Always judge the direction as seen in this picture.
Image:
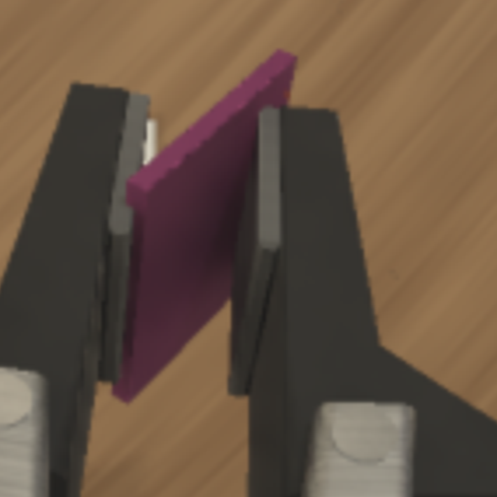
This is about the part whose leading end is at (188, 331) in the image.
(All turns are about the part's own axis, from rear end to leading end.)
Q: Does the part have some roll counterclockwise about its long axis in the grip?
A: No

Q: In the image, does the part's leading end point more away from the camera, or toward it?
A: Away

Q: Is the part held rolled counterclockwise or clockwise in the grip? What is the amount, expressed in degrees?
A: 32° clockwise
